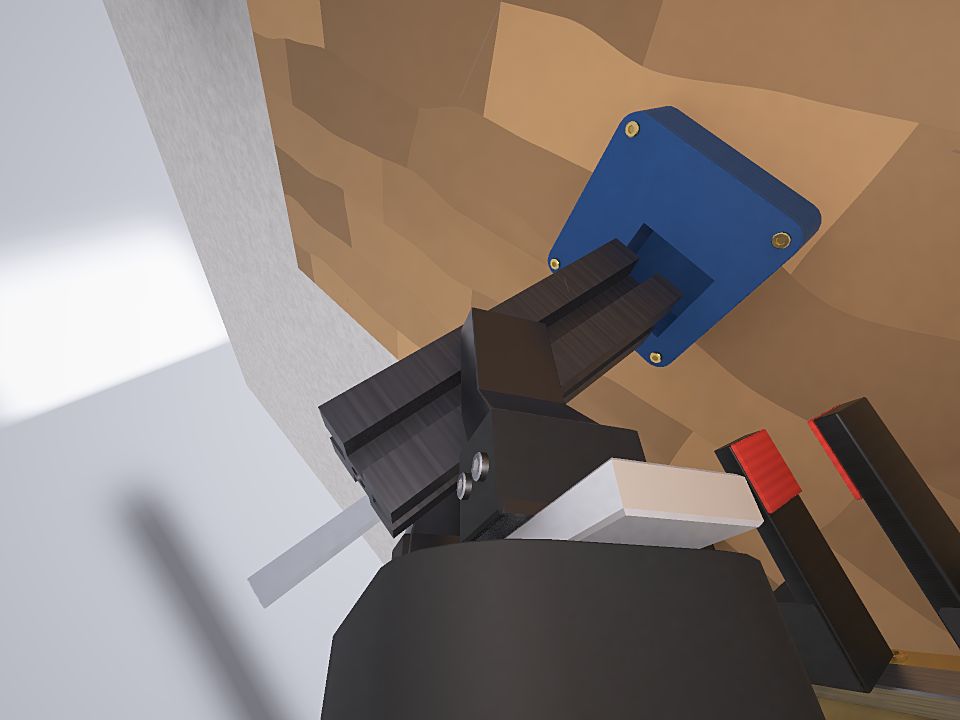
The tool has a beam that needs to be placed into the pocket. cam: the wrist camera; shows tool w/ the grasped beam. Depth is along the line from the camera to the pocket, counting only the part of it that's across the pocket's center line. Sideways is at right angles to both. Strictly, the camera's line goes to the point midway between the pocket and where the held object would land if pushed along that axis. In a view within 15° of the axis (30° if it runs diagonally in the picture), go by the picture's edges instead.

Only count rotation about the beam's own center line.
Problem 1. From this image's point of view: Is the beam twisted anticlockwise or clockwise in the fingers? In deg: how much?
2 degrees anticlockwise
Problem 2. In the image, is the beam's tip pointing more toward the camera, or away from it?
away
